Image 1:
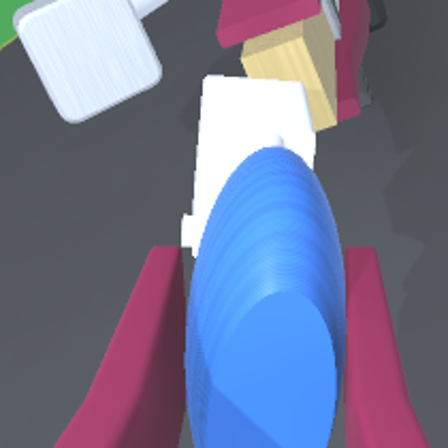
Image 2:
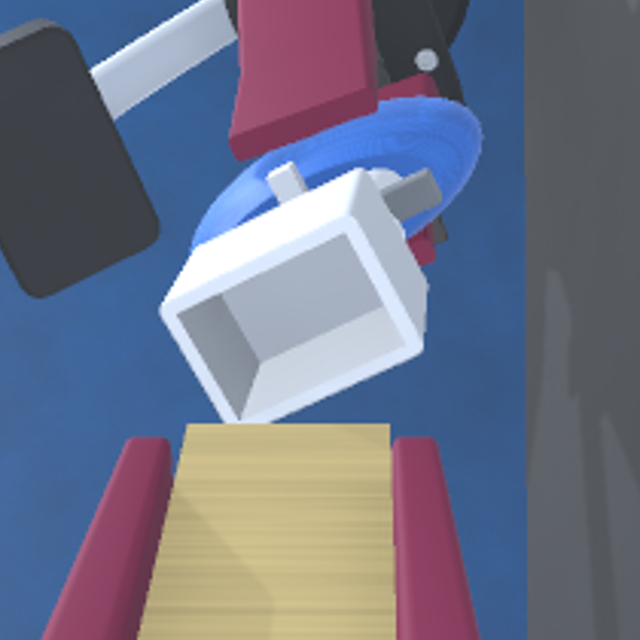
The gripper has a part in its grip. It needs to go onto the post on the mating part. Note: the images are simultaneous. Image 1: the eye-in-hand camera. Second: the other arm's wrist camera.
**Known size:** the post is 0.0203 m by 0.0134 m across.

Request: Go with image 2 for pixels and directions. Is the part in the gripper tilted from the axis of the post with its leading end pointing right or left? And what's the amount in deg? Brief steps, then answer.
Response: Leading end at (290, 329)
50 mm back along its center line: (330, 208)
If it were straight, that would be at (307, 180)
The difference has a component of 25.8 px right
At about 6.83 px/mm, that's 25.8 / 6.83 = 3.8 mm
Its tail end leans asin(3.8 / 50) = 4° that way, so its leading end points left
Answer: left, 4 deg
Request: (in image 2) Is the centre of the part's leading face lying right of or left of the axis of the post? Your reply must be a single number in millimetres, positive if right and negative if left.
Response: -1.6
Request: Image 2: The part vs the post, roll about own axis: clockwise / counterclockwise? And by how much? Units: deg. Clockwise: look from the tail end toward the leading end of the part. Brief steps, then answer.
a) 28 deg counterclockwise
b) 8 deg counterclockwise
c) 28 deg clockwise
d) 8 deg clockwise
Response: Across its leading end, its midline runs from (251, 260) to (329, 396)
Matched to the post, that would run from (289, 252) to (292, 404)
So it's rolled about 28° clockwise
Answer: c
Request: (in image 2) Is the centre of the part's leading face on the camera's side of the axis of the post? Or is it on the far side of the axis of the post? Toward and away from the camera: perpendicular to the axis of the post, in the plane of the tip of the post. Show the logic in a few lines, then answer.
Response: Image 2: leading end at (290, 329), post at (290, 480)
Image 1: leading end at (248, 141), post at (289, 92)
Let g be the gap along the axis, d the offset away from image 2's camera, and s the offset to the right in image 2
s ≈ -1.6 mm
In image 2 it looks 16.9 mm out along the axis: 0.53 g - 0.85 d - 0.01 s = 16.9
In image 1 it looks -6.9 mm across the axis (right is positive): 0.85 d + 0.53 s = -6.9
Solving: g = 20.4 mm, d = -7.1 mm
Answer: camera's side
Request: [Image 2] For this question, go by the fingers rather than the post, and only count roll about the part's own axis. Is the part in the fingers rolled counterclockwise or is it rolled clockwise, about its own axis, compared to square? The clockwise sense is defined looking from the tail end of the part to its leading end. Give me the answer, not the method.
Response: clockwise
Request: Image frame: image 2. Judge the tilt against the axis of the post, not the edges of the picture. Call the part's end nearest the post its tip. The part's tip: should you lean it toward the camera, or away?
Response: away
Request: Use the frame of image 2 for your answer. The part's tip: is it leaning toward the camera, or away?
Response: toward
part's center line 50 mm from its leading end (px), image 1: (261, 297)
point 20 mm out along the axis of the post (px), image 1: (286, 131)
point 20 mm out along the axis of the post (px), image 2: (298, 387)
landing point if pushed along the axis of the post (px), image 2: (280, 418)
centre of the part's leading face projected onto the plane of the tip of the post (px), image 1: (255, 100)
